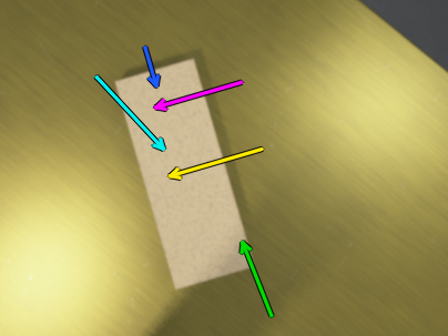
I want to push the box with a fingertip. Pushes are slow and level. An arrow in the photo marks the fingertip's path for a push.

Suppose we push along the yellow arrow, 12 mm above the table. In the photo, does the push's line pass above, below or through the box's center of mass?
Through it

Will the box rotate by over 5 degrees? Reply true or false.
false
